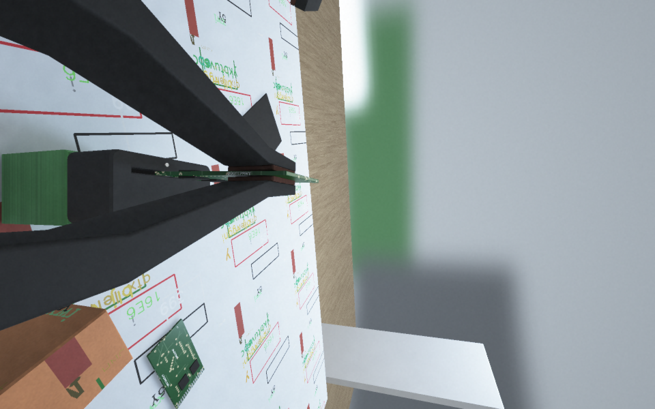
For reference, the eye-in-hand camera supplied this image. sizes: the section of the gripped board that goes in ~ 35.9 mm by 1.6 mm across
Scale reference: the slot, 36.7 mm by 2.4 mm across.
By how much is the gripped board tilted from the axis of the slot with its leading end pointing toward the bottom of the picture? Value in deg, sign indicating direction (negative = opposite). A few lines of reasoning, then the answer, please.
Leading end at (185,177)
50 mm back along its center line: (274,177)
If it were straight, that would be at (275,174)
The difference has a component of 3.0 px toward the bottom of the picture
At about 2.22 px/mm, that's 3.0 / 2.22 = 1.4 mm
Its tail end leans asin(1.4 / 50) = 2° that way, so its leading end points toward the top of the picture
Final answer: -2
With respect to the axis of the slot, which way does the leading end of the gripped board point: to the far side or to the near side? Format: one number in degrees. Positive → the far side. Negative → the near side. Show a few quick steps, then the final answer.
If it were straight, the gripped board would be seen about 47° from end-on
It's seen about 46° from end-on
Its tail end leans 47 - 46 = 1° to the near side, so its leading end points to the far side
Final answer: 1
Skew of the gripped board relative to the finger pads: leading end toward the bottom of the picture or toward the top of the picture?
Up
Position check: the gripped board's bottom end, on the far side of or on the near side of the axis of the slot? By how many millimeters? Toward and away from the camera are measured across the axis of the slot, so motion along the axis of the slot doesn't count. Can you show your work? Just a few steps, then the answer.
Leading end at (185,177), slot at (166,173)
Gap along the axis ≈ 9.4 mm
Pushed straight in, it lands at (171,177)
Its miss has a component of 4.3 px to the far side
Scale that way ≈ 1.6 px/mm
Offset = 4.3 / 1.6 = 2.7 mm
Final answer: 2.7 mm to the far side
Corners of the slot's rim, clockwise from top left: (132,167), (193,175), (193,179), (132,172)
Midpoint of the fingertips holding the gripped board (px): (275,178)
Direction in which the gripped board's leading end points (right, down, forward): [-0.95, -0.03, 0.31]
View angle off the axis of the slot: 44°
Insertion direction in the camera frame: [-0.96, 0.00, 0.29]
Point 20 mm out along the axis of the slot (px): (199,172)
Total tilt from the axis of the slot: 2°
